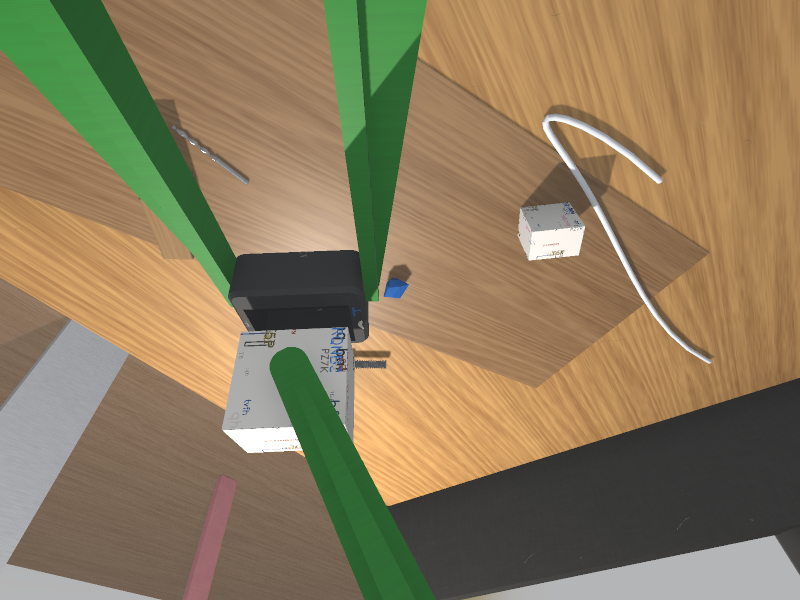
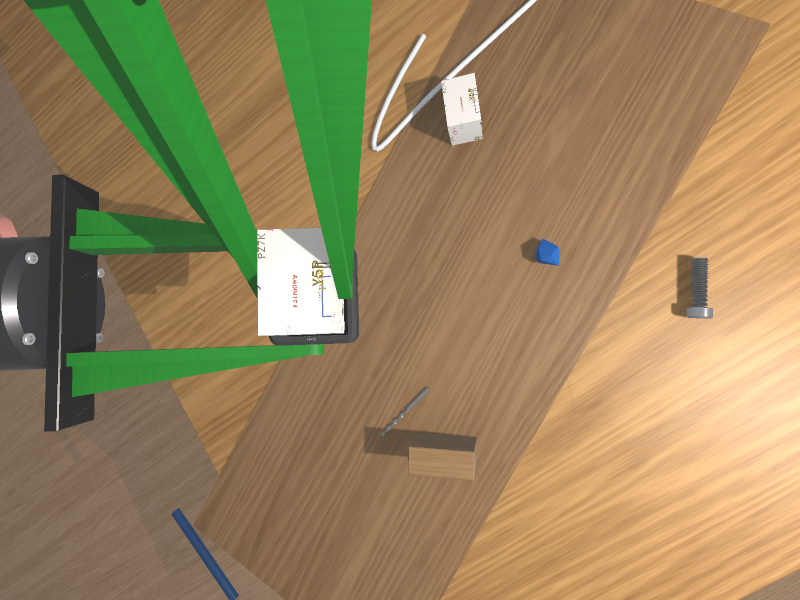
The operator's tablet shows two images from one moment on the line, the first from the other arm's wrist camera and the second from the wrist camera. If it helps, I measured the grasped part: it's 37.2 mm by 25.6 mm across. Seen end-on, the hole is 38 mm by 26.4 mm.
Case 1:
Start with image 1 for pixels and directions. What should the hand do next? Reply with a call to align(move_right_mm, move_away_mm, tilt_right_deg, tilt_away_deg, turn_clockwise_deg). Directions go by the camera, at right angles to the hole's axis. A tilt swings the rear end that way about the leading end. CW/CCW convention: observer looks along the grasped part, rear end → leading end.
align(-0.3, 0.1, 0, 0, 0)
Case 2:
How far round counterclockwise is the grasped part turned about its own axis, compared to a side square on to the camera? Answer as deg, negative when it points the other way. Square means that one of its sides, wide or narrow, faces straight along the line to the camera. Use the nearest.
14
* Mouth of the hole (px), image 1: (303, 326)
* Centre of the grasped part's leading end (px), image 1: (301, 346)
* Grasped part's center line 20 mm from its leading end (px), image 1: (296, 397)
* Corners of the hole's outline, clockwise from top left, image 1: (243, 309), (348, 305), (355, 340), (263, 344)
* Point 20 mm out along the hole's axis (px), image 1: (298, 374)
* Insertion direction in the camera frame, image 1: [-0.05, -0.82, 0.57]
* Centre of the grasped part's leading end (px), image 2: (313, 290)
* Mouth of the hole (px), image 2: (317, 293)
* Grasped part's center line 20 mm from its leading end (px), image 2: (303, 285)
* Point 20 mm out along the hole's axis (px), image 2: (308, 288)
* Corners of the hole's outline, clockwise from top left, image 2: (287, 252), (345, 251), (347, 334), (289, 336)
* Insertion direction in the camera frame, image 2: [-0.01, 0.08, 1.00]
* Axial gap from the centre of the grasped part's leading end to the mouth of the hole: 8.9 mm
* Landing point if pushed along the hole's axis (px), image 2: (317, 292)
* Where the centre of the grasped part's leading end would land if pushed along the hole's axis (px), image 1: (303, 326)
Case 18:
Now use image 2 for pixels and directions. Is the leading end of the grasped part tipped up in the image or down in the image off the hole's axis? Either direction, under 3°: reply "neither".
neither
